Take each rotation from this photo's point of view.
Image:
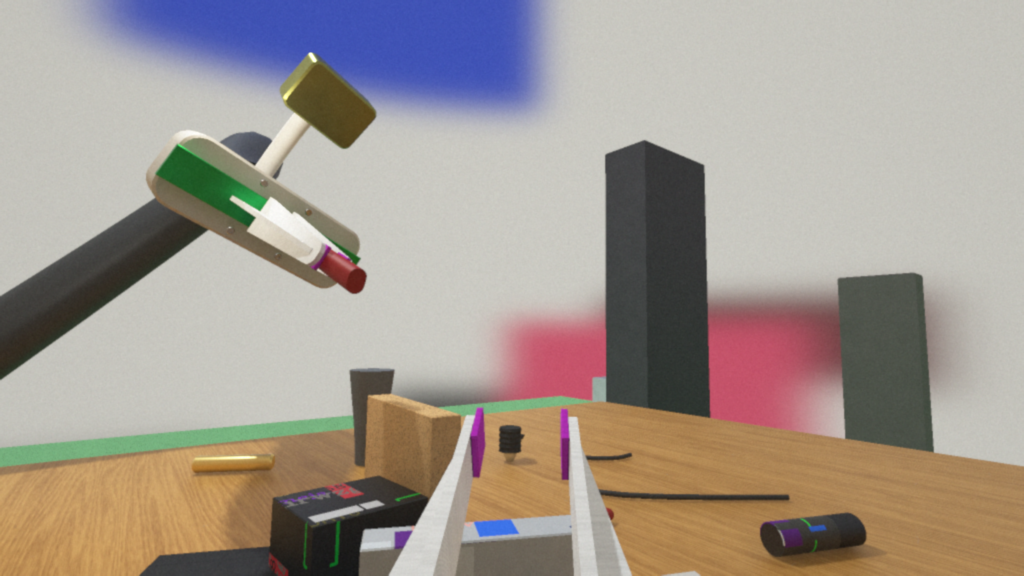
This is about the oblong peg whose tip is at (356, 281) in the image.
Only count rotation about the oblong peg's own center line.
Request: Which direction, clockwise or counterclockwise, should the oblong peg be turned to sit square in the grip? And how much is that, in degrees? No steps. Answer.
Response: 20° clockwise
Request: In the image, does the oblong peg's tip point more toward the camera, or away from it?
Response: Toward
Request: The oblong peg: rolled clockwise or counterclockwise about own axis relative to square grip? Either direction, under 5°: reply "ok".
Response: Counterclockwise
